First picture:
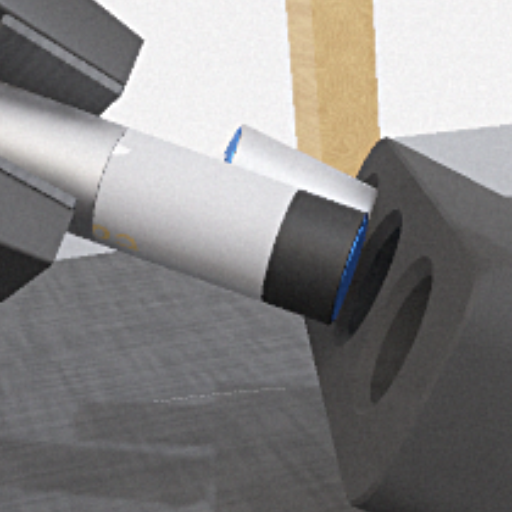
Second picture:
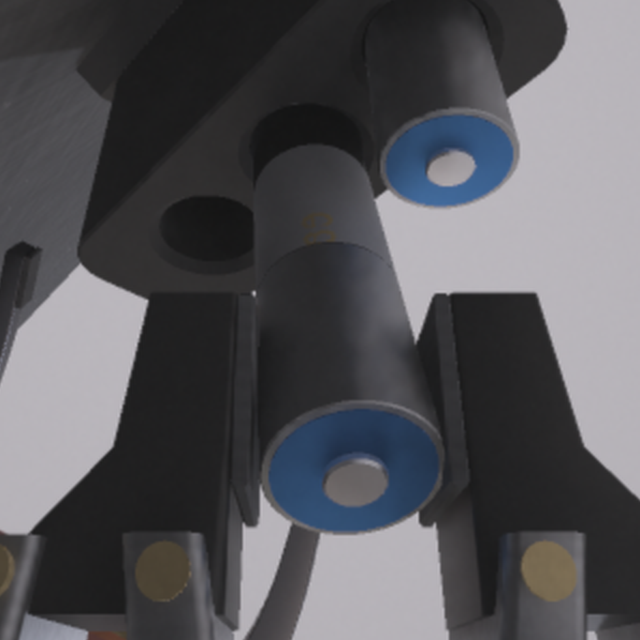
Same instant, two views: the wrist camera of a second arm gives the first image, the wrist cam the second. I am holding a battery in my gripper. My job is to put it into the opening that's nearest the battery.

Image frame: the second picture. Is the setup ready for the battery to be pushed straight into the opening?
No. Tilt the battery's rear end 3° left and 17° away from the camera, pivoting on its tip. Then guide it straight in.
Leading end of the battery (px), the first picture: (350, 270)
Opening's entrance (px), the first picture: (366, 277)
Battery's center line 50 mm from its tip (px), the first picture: (42, 160)
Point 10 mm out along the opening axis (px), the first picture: (308, 250)
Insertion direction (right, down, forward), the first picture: [0.87, 0.37, 0.32]
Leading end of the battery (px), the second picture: (307, 164)
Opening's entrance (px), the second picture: (306, 154)
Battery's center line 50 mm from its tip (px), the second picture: (338, 368)
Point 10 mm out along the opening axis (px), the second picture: (307, 197)
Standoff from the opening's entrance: 2.7 mm
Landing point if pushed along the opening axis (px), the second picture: (307, 153)
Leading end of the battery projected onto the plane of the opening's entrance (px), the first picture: (366, 277)
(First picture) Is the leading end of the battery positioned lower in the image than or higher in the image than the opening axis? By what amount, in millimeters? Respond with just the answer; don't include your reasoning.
0.0 mm
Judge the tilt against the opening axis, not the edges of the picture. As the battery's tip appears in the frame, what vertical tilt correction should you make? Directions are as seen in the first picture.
Tip tilted down
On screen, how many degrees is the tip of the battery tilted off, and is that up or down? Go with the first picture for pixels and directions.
6°, up
